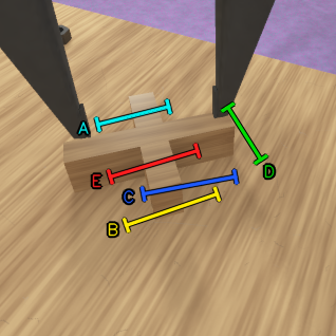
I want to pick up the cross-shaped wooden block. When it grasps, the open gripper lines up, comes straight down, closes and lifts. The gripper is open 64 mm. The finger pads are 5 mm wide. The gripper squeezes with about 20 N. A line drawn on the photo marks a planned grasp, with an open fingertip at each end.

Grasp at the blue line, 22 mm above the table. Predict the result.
It's held firmly, and lifts cleanly.
